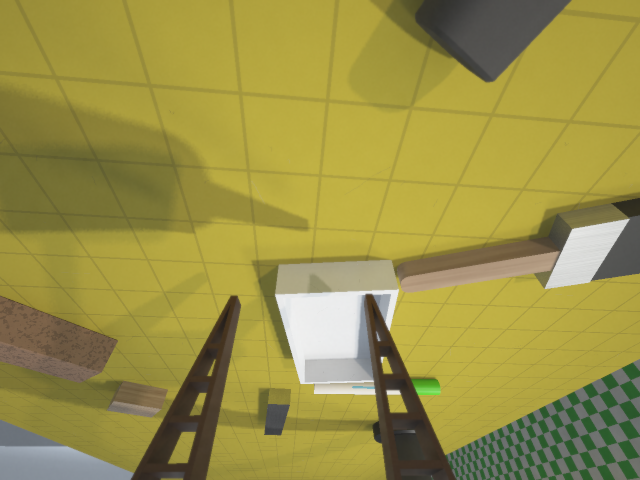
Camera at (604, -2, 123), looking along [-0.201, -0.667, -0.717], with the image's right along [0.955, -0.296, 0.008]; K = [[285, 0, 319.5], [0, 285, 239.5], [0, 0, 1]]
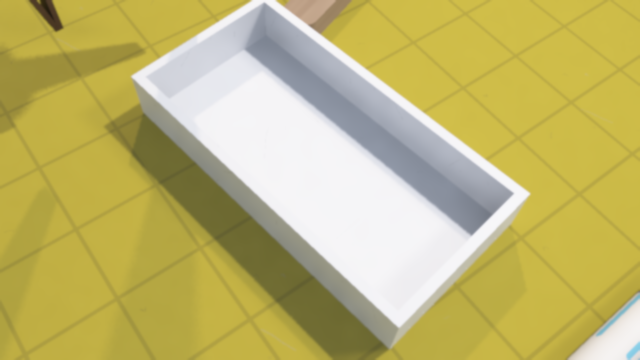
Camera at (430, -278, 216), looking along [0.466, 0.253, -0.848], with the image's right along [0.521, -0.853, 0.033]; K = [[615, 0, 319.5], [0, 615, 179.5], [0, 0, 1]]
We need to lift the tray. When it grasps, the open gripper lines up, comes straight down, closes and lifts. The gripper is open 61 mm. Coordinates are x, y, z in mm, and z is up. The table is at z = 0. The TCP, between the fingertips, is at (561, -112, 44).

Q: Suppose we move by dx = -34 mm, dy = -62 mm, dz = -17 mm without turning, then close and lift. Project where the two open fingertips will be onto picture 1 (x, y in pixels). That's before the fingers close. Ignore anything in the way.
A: (242, 336) and (329, 334)

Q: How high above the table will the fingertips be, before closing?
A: 26 mm

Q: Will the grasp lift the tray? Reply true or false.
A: false

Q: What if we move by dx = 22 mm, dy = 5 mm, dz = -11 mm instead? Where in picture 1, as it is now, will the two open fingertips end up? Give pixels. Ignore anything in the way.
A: (279, 268) and (404, 266)
